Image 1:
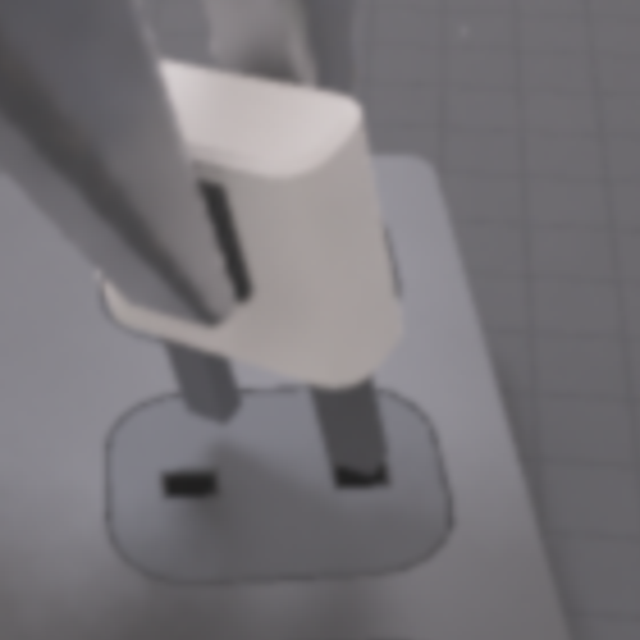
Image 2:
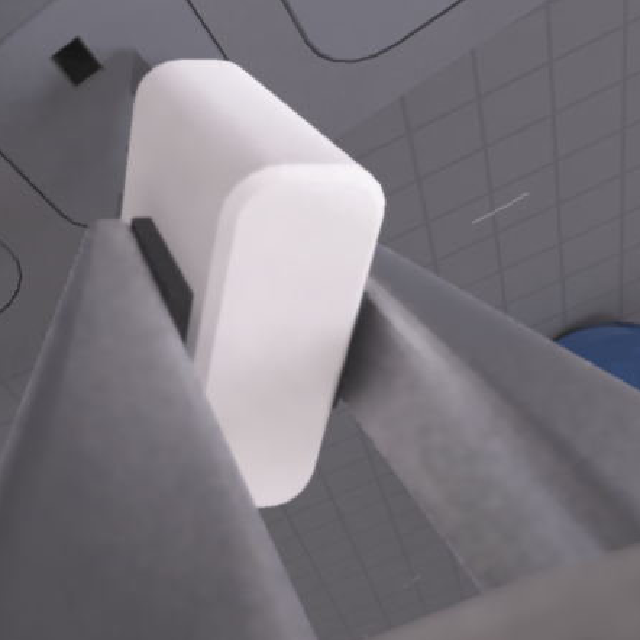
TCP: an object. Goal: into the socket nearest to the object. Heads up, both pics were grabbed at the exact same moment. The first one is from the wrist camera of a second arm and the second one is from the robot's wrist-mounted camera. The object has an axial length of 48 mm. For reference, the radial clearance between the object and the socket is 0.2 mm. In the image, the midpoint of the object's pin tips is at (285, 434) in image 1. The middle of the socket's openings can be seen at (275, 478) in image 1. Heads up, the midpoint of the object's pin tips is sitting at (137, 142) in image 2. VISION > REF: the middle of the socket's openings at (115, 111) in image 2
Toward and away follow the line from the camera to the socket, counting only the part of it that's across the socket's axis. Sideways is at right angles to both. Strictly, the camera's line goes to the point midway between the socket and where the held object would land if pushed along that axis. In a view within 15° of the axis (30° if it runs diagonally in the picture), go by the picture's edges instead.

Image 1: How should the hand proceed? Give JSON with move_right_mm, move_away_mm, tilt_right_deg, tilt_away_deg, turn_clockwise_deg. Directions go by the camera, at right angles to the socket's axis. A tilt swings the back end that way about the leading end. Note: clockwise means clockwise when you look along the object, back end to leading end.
{"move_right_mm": -1.0, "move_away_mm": -0.1, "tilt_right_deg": 13, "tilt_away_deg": 2, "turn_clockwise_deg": -40}

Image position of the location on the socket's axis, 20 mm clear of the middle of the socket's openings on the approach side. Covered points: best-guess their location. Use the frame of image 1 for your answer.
(279, 358)

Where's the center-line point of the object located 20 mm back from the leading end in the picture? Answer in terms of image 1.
(250, 312)

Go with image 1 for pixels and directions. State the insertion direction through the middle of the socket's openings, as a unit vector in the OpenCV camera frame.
[0.01, 0.67, 0.74]

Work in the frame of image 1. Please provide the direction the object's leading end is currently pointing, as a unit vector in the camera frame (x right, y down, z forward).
[0.23, 0.64, 0.73]

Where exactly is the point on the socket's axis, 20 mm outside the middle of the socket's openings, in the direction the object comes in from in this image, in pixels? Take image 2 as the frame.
(168, 189)

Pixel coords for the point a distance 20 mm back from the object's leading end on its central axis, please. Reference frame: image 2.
(178, 208)

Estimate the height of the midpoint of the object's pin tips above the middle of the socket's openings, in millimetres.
7.7

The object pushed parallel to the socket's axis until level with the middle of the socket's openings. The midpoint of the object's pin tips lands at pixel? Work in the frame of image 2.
(118, 115)

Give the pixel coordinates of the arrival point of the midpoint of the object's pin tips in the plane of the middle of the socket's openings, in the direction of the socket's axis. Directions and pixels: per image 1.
(284, 478)

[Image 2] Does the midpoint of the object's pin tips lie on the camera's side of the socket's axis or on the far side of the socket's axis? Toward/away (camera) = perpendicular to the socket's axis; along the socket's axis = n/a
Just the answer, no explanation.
far side

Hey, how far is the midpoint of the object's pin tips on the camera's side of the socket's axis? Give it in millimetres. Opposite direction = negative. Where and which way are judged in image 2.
-1.0

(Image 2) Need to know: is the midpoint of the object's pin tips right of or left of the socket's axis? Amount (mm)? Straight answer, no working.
0.0 mm

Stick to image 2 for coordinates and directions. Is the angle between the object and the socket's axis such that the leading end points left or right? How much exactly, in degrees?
1° right
